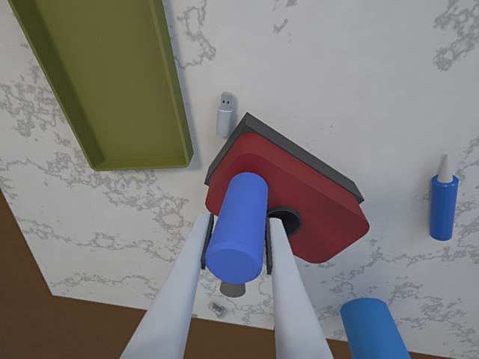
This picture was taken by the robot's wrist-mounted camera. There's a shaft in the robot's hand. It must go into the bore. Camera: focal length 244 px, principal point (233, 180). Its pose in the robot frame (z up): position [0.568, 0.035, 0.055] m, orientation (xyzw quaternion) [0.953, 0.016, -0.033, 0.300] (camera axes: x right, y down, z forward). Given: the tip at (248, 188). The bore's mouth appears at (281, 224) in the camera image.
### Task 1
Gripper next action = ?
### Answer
Tilt the shaft's rear end 4° right and 5° away from the camera, pivoting on its tip. Shift the shaft 22 mm right and 37 mm away from the camera. Then guide it straight in.
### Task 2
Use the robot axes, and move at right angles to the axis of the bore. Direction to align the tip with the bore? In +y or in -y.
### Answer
-y
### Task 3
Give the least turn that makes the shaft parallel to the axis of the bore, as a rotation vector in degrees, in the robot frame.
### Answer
[4, 5, 0]
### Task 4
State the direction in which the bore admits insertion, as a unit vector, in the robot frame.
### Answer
[0.00, 0.00, -1.00]
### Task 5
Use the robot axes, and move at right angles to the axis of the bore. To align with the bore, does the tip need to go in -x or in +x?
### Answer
+x
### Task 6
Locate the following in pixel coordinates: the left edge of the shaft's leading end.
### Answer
(232, 188)
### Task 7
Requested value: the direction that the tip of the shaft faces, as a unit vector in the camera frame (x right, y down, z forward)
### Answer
[0.16, -0.50, 0.85]
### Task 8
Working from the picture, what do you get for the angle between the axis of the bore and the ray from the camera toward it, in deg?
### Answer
45
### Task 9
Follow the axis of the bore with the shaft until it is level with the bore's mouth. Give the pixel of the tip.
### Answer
(248, 186)
